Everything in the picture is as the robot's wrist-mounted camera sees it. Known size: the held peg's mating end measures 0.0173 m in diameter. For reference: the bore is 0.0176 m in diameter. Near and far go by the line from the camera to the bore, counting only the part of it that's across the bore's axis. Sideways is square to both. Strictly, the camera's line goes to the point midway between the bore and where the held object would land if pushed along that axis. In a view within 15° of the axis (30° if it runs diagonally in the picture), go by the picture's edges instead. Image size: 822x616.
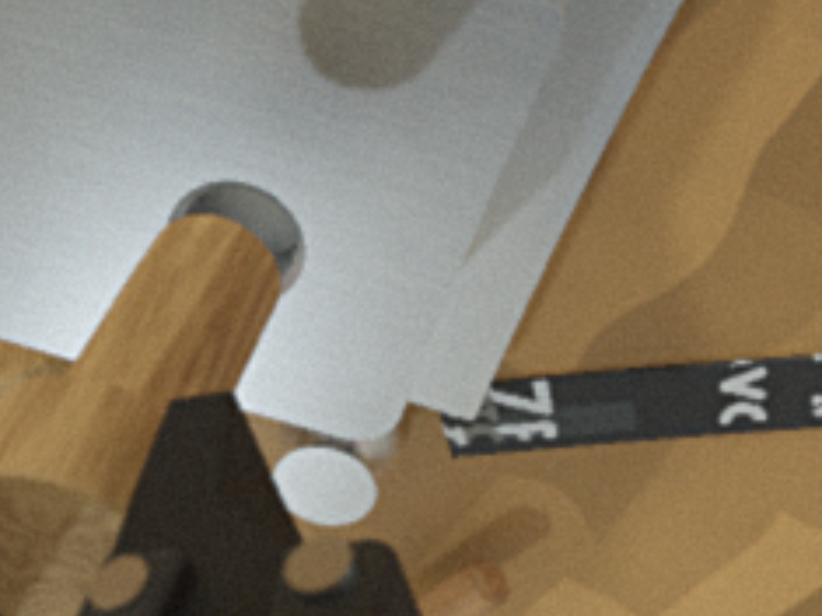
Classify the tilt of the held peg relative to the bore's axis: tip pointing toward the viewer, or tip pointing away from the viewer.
Toward

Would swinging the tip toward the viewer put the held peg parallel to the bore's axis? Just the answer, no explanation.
No

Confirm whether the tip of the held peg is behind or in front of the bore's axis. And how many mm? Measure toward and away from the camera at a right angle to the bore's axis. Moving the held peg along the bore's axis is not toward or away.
11 mm in front

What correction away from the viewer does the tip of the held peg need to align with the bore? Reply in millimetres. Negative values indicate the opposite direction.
11
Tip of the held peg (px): (213, 276)
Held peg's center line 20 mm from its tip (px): (150, 387)
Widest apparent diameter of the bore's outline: 120 px
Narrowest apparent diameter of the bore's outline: 102 px
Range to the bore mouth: 15.5 cm
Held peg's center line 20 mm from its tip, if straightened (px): (160, 382)
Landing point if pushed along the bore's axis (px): (264, 185)
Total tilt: 4°
